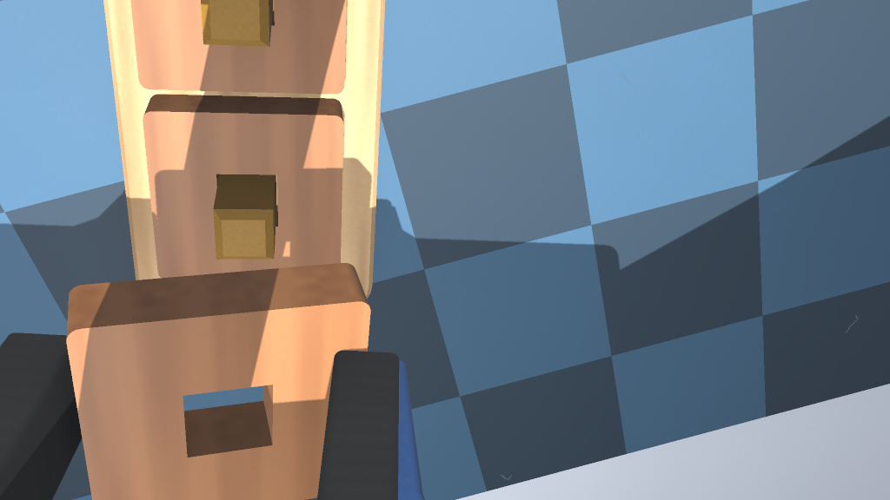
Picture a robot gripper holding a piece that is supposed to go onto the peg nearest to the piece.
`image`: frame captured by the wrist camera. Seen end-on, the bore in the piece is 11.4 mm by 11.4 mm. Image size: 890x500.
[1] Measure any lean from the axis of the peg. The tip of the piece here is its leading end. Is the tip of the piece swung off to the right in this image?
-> No.
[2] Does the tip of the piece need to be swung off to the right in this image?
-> Yes.
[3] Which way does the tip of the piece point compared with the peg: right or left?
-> Left
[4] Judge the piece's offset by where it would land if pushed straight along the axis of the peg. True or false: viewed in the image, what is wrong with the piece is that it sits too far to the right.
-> False
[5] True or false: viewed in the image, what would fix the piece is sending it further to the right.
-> True
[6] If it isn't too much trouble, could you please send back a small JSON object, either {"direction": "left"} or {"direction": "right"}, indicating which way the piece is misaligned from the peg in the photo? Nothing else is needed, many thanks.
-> {"direction": "left"}
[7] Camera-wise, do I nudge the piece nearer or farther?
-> farther
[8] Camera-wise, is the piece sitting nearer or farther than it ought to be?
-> nearer
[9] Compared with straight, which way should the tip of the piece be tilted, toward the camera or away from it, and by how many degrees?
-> Away from the camera, 3°
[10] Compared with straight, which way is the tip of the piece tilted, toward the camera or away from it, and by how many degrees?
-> Toward the camera, 3°
